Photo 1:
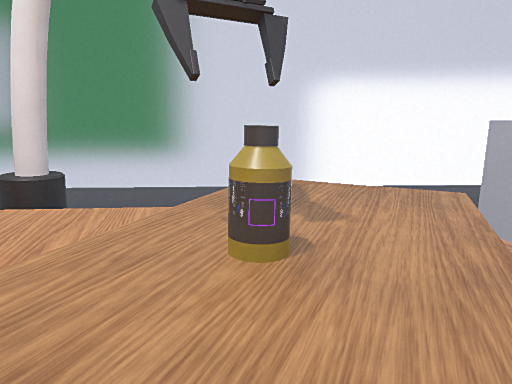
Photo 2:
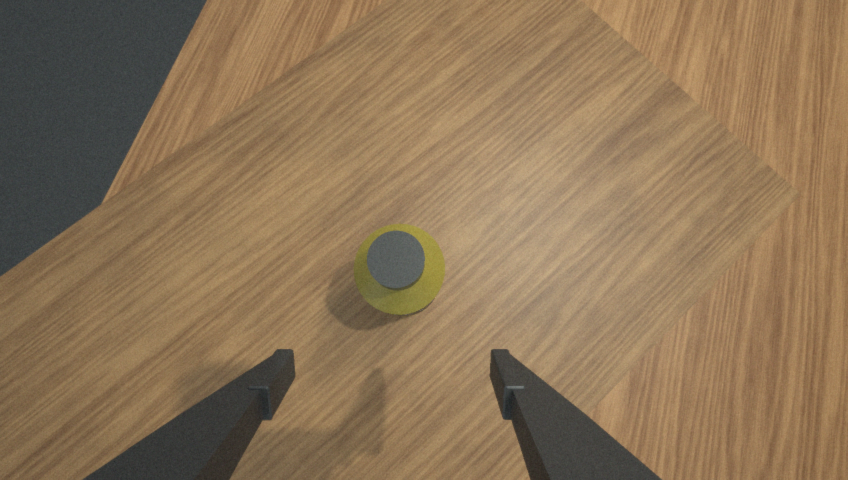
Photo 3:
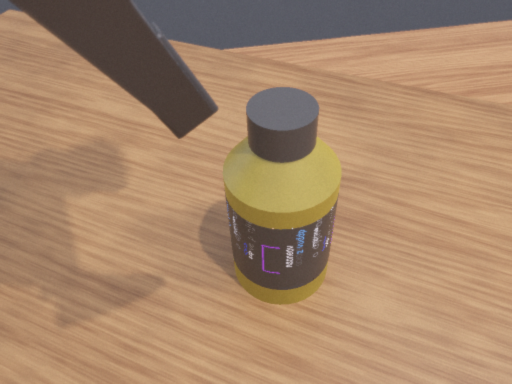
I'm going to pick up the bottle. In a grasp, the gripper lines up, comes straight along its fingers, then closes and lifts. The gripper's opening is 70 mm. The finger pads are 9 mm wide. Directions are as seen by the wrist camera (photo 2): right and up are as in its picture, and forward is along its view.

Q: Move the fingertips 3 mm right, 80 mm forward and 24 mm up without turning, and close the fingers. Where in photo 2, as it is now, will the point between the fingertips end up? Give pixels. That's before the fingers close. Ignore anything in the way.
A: (408, 275)

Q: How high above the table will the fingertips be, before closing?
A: 70 mm

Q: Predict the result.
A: It's held firmly, and lifts cleanly.
